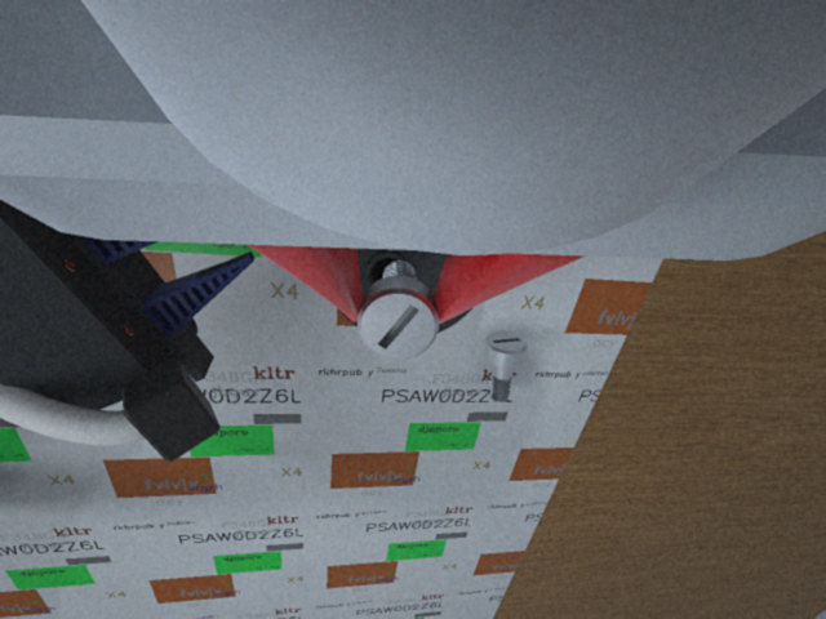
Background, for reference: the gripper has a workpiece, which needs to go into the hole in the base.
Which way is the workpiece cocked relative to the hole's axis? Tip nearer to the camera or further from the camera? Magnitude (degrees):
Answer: further, 5 degrees
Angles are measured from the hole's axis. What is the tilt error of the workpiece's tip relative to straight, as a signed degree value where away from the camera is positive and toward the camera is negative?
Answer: +5°
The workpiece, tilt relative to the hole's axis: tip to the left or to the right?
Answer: right
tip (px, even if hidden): (399, 274)
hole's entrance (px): (388, 274)
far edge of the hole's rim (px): (392, 288)
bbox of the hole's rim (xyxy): [372, 259, 405, 289]
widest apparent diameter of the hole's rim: 33 px
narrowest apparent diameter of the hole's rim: 30 px
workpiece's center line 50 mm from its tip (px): (398, 309)
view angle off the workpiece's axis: 20 degrees
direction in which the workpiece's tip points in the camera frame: [0.00, -0.44, 0.90]
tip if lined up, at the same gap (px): (388, 275)
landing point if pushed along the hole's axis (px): (399, 273)
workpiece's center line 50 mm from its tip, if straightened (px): (412, 313)
